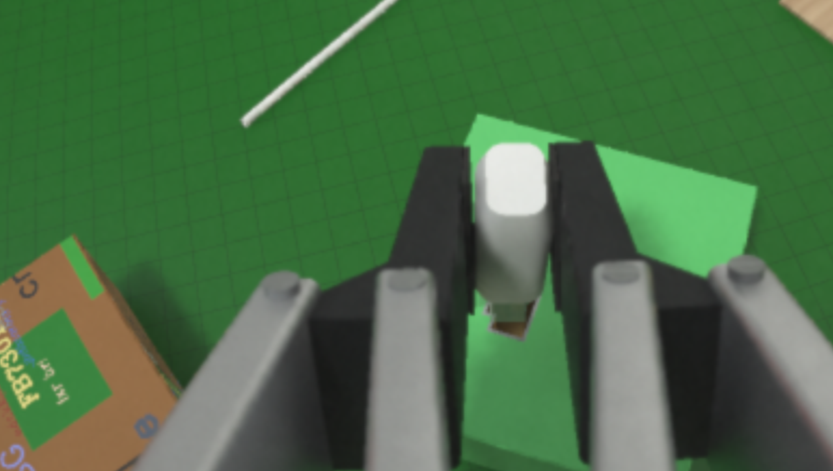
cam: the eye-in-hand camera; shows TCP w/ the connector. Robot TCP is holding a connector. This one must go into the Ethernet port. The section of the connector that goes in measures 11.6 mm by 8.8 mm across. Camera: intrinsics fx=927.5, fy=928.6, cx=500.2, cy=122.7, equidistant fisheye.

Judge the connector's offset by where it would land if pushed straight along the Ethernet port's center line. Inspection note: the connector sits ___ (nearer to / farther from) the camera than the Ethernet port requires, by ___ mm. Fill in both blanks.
Nearer to, 4 mm

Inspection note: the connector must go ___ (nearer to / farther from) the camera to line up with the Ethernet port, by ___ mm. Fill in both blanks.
Farther from, 4 mm

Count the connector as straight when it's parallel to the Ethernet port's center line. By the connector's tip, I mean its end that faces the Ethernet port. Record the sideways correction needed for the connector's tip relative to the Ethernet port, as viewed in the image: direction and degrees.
Right, 3°

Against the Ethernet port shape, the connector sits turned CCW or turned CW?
CCW

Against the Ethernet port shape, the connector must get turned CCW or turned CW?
CW

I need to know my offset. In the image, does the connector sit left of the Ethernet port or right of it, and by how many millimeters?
Left of it, 2 mm

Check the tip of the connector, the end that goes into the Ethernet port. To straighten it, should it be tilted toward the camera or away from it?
Toward the camera
